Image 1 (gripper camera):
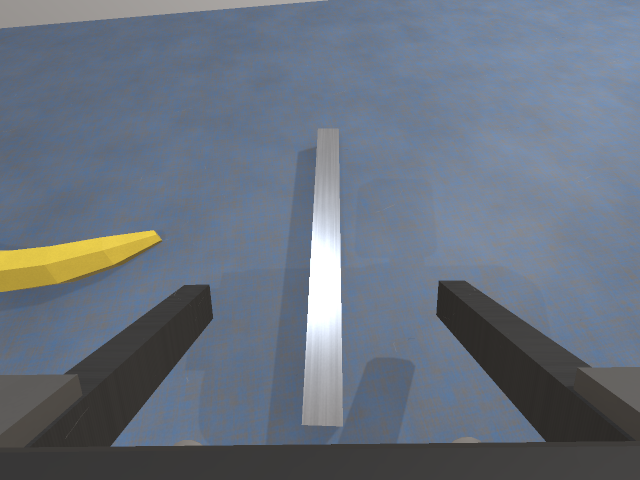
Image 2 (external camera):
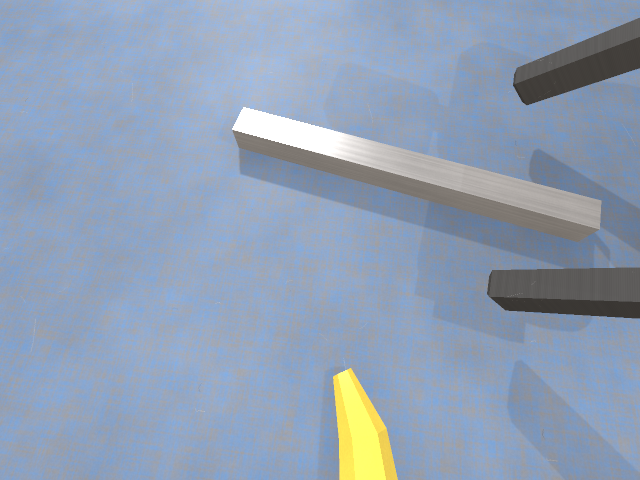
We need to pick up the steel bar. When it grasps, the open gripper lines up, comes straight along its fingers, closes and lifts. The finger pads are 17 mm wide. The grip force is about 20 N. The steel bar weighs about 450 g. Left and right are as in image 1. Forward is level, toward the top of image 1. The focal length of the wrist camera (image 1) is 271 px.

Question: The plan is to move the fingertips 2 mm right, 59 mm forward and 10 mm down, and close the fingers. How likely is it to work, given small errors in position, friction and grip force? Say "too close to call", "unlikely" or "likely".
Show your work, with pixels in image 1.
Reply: Open fingertips: (242, 216) and (412, 213)
Their height above the table: 17 mm
Way in: clear.
The fingers overlap it by 8 mm from their tips.
Width at the pads: 17 mm
Once gripped, the pads press on it head-on.
Weight: about 450 g
Center of mass: (326, 235)
The pads can hold that.
Answer: likely
